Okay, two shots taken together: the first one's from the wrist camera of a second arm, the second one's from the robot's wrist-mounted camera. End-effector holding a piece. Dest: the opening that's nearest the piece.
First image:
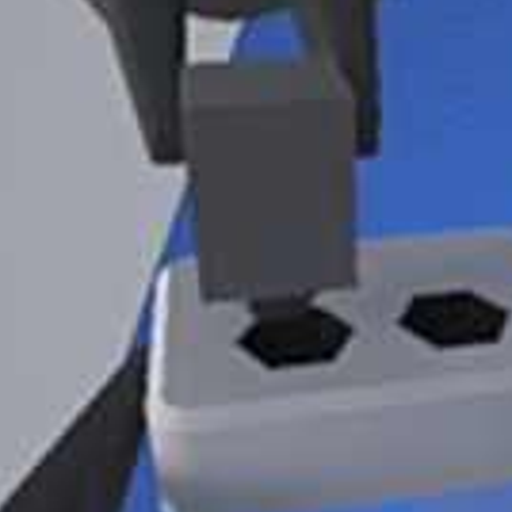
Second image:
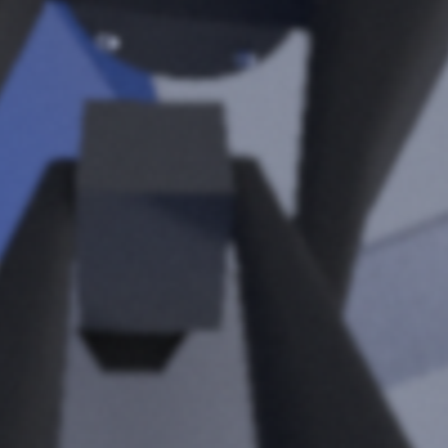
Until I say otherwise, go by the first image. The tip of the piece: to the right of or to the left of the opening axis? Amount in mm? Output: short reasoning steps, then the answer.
Leading end at (277, 301), opening at (296, 335)
Gap along the axis ≈ 5.0 mm
Pushed straight in, it lands at (280, 335)
Its miss has a component of 15.9 px to the left
Scale that way ≈ 8.1 px/mm
Offset = 15.9 / 8.1 = 2.0 mm
Final answer: Left, 2.0 mm
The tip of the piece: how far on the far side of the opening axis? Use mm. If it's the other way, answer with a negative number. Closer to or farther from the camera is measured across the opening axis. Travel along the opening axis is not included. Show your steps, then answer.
The first image: leading end at (277, 301), opening at (296, 335)
The second image: leading end at (148, 309), opening at (132, 331)
Let g be the gap along the axis, d the offset away from the first image's camera, and s the offset to the right in the first image
s ≈ -2.0 mm
In the first image it looks 4.3 mm out along the axis: 0.84 g + 0.55 d + 0.01 s = 4.3
In the second image it looks 2.8 mm out along the axis: 0.63 g - 0.77 d + 0.04 s = 2.8
Solving: g = 4.9 mm, d = 0.3 mm
Final answer: 0.3
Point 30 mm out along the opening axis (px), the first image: (282, 104)
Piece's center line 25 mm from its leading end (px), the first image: (264, 105)
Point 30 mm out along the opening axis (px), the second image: (137, 161)
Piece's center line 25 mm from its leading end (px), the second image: (153, 162)
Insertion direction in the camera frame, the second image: [-0.02, 0.84, 0.53]
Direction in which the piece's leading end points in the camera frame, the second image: [-0.02, 0.85, 0.53]
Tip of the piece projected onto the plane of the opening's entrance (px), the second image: (147, 335)
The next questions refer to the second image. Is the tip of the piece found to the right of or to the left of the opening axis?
Right
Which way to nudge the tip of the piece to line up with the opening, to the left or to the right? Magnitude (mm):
Left, 2.0 mm
